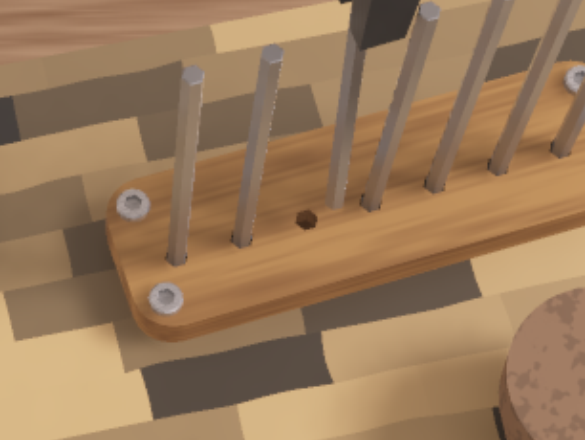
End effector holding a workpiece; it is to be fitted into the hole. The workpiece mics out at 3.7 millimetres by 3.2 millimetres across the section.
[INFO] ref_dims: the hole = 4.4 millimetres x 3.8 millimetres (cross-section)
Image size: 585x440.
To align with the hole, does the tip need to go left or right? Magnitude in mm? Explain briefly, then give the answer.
Tip at (334, 202), hole at (306, 220)
Gap along the axis ≈ 8.1 mm
Pushed straight in, it lands at (329, 221)
Its miss has a component of 22.3 px right
Scale that way ≈ 5.46 px/mm
Offset = 22.3 / 5.46 = 4.1 mm
Answer: left, 4.1 mm
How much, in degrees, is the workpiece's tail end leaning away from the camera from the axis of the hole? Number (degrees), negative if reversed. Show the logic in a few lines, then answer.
Tip at (334, 202)
30 mm back along its center line: (348, 101)
If it were straight, that would be at (355, 122)
The difference has a component of 20.4 px farther from the camera
At about 5.27 px/mm, that's 20.4 / 5.27 = 3.9 mm
Its tail end leans asin(3.9 / 30) = 7° that way, so its tip points closer to the camera
Answer: 7
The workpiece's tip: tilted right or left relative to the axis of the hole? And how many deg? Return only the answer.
right, 4°
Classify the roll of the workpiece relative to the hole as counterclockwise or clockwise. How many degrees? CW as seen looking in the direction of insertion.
0°
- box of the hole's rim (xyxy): [295, 209, 317, 230]
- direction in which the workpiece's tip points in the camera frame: [0.04, 0.53, 0.85]
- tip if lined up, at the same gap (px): (311, 200)
